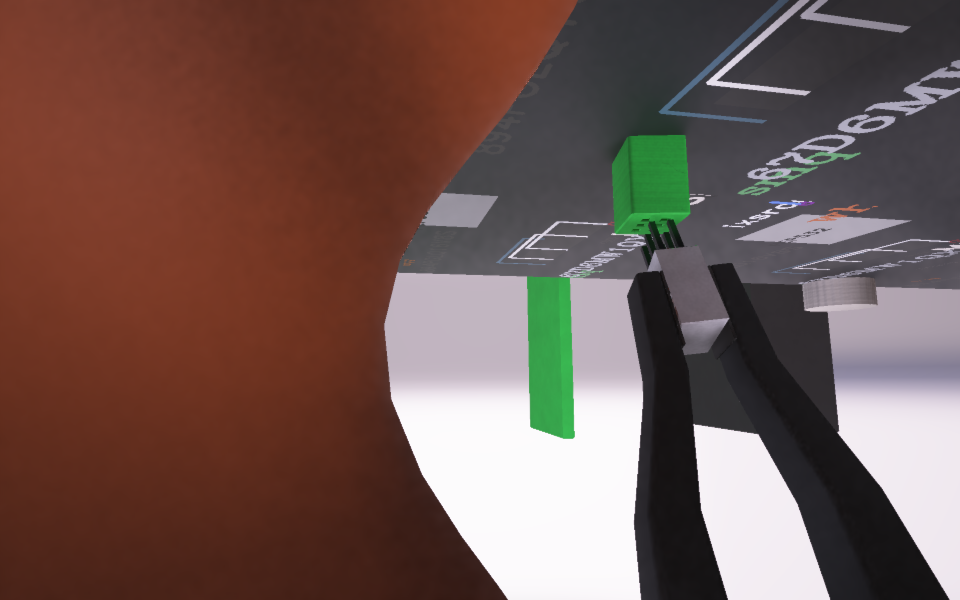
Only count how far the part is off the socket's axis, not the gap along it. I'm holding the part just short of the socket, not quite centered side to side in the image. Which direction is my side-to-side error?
Rightward.
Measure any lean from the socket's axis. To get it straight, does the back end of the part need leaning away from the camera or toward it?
Away from the camera
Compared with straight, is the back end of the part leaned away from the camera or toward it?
Toward the camera
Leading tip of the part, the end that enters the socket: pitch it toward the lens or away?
Toward the lens
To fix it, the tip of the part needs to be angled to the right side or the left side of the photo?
It needs to be angled to the right side.
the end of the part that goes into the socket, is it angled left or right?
left
